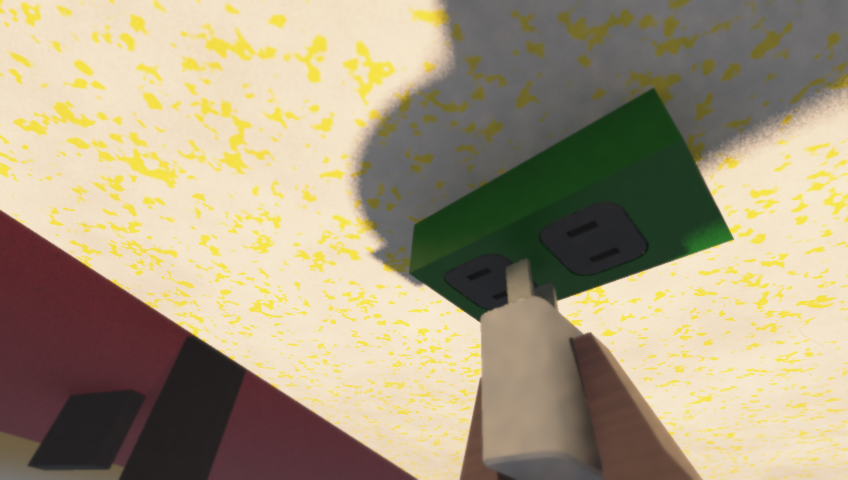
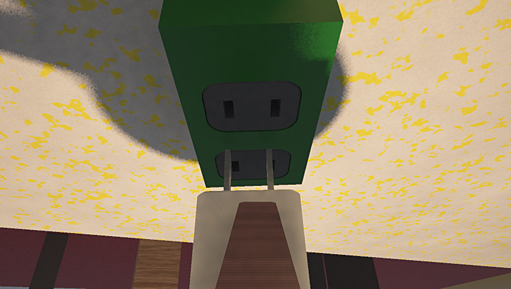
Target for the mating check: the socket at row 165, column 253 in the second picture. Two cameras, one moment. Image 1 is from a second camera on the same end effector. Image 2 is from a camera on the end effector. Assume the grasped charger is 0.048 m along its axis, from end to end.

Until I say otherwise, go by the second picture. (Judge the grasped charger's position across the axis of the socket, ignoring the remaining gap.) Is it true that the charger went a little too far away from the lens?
No
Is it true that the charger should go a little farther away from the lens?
Yes
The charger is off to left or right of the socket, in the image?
Left
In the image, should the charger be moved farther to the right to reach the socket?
Yes
